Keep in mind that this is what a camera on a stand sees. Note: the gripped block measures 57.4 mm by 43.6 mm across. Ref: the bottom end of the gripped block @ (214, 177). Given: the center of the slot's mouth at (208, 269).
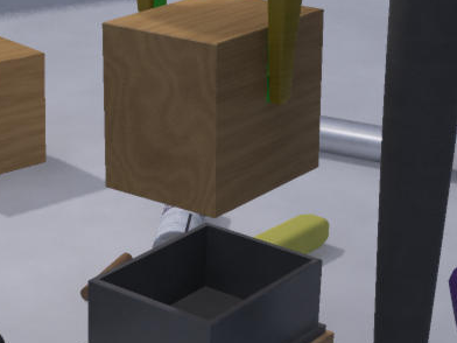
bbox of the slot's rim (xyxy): [98, 225, 312, 320]
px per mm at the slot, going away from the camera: 1.3
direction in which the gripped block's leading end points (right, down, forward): [-0.01, 0.95, 0.32]
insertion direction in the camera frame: [-0.03, 0.94, 0.34]
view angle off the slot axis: 65 deg
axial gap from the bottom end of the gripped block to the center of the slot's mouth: 33.2 mm
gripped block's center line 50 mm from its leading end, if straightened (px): (219, 28)
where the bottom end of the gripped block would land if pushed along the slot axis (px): (211, 270)

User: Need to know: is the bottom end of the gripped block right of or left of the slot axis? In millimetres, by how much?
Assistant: right, 1.1 mm

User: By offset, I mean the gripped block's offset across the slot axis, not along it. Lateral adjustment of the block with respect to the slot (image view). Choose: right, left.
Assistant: Left

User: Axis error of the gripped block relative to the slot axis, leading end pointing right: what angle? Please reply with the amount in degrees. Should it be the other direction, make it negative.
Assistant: 1

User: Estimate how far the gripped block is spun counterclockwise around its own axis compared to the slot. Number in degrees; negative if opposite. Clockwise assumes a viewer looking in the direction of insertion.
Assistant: 0

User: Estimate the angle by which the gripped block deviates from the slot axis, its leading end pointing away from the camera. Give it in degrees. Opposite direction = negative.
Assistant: -1

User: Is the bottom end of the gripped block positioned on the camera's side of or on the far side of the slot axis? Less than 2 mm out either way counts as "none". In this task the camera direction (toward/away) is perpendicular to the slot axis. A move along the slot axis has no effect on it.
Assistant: none
